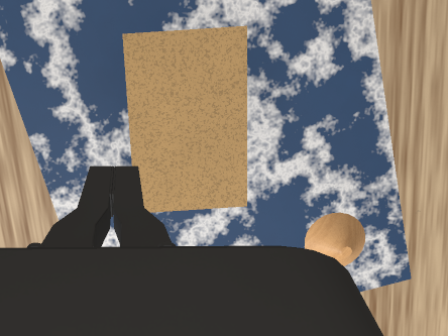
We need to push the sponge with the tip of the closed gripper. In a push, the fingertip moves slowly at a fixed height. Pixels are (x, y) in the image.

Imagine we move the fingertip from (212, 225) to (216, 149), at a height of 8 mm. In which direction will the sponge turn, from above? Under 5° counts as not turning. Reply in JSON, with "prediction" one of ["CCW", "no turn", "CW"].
{"prediction": "CCW"}
